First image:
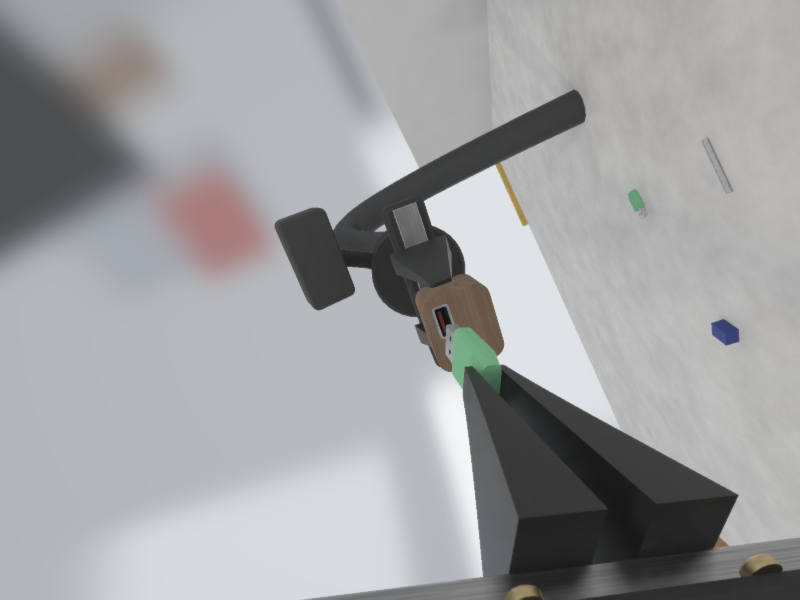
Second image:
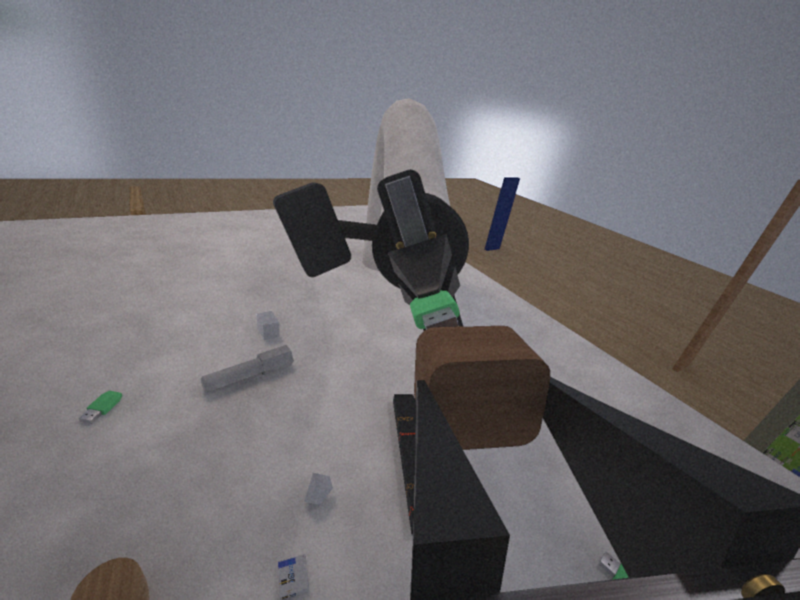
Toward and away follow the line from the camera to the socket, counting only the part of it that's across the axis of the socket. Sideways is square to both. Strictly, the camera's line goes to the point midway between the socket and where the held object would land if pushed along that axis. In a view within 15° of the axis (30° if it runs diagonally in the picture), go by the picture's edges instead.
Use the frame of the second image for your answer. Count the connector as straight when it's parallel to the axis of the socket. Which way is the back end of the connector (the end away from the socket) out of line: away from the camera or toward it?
Away from the camera
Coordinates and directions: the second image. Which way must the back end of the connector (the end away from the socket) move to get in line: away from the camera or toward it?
Toward it
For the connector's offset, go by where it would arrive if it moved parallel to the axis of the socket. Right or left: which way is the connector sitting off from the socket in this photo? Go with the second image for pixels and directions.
right
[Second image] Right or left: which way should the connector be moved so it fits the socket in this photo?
left
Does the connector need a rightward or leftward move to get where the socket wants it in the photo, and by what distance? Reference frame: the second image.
Leftward, 2 mm
